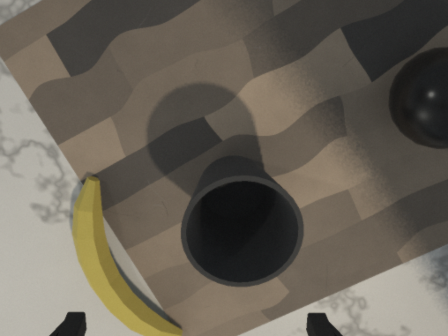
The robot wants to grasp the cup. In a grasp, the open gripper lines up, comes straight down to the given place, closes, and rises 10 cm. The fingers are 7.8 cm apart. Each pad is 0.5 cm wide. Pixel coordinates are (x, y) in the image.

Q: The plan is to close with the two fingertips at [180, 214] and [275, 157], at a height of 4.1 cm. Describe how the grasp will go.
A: It's held firmly, and lifts cleanly.
